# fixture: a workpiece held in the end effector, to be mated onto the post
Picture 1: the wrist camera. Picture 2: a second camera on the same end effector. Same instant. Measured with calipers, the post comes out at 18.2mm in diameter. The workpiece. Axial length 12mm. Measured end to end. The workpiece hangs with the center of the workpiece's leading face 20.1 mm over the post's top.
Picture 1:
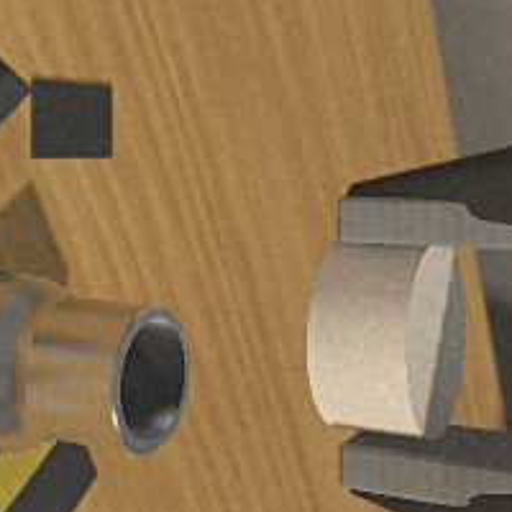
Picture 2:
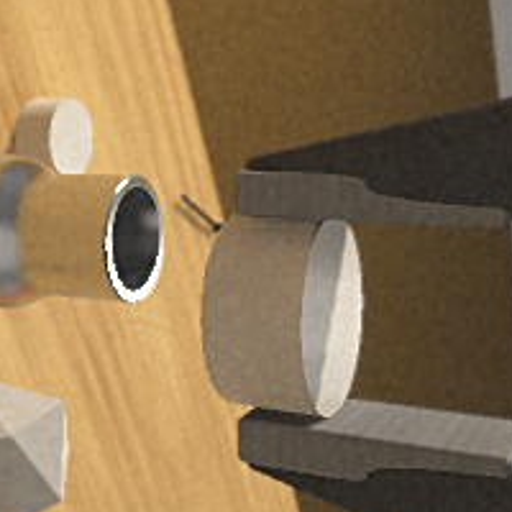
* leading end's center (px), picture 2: (238, 305)

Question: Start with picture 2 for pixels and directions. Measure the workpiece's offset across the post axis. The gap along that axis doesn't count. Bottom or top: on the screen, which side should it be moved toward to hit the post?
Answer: top

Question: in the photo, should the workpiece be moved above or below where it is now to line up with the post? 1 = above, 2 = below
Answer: 1
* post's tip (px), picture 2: (136, 238)
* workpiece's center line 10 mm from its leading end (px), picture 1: (422, 337)
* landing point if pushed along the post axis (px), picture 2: (95, 292)
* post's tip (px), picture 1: (154, 379)
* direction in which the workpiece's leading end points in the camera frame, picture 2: [-0.86, 0.01, 0.52]
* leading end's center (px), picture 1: (343, 330)

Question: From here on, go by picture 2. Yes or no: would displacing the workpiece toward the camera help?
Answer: No

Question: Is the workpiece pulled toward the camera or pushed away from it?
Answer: pulled
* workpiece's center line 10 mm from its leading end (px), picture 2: (318, 313)

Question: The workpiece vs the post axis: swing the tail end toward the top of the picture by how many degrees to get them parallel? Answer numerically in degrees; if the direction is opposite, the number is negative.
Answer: 0
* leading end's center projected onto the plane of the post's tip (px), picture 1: (201, 317)
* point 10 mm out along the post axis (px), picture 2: (201, 242)
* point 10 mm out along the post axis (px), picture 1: (225, 388)

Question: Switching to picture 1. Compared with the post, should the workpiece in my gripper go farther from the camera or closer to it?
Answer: It should go closer to the camera.

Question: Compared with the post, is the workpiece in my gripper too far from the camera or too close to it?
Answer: It's too far from the camera.
